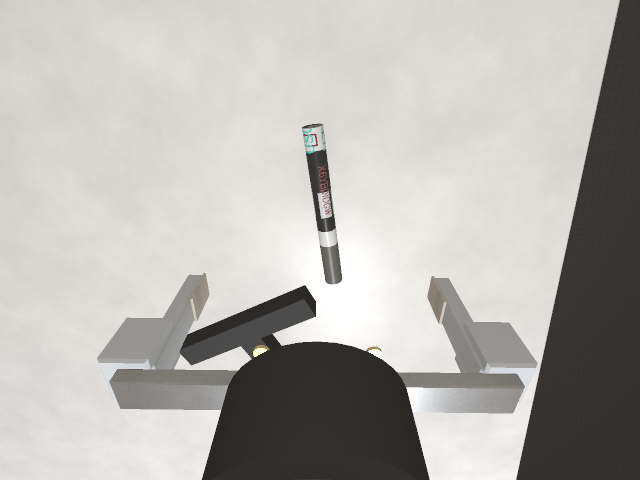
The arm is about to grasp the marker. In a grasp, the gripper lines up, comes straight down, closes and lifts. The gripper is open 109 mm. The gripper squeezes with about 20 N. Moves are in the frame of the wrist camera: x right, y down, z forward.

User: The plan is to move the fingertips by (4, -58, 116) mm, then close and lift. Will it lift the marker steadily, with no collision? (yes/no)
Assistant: yes
